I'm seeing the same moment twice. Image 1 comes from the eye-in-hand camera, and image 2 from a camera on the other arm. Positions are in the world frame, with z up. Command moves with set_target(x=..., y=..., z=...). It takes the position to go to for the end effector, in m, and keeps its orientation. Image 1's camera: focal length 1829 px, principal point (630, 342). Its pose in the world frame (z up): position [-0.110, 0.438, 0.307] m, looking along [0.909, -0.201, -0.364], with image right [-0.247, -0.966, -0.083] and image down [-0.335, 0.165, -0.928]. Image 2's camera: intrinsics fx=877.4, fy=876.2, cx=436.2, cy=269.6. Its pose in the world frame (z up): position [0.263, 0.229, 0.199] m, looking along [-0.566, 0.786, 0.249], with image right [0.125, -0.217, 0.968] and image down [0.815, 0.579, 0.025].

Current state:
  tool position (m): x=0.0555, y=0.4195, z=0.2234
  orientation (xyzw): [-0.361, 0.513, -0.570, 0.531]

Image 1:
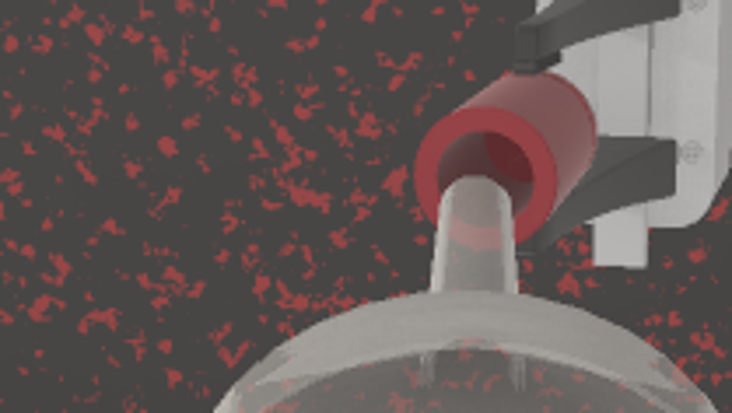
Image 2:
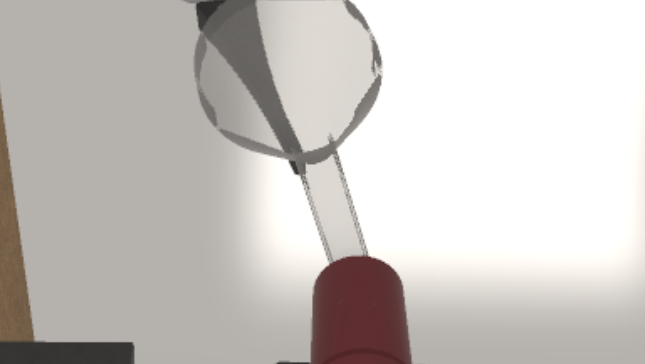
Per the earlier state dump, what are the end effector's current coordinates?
x=0.0555, y=0.4195, z=0.2234
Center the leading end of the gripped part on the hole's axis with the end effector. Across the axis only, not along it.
set_target(x=0.0560, y=0.4203, z=0.2253)
